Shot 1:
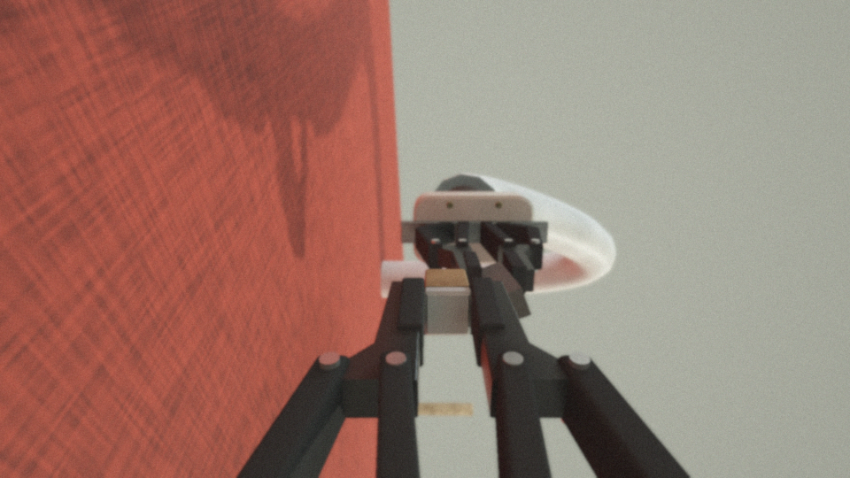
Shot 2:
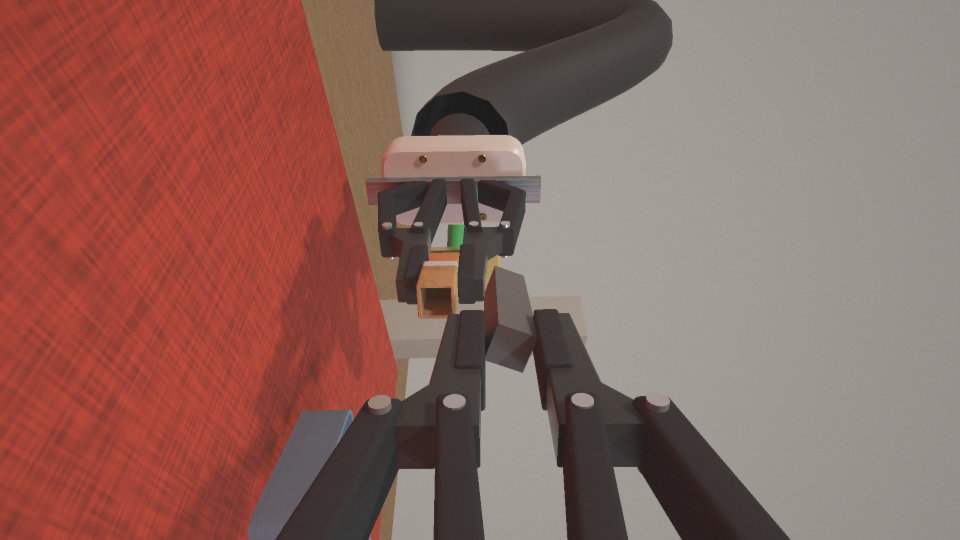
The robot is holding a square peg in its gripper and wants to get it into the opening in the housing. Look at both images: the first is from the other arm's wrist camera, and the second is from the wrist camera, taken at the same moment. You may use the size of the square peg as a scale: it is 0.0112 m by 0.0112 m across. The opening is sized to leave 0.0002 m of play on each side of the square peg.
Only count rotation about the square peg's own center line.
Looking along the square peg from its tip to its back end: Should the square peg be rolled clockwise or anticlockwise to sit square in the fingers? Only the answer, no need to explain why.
clockwise
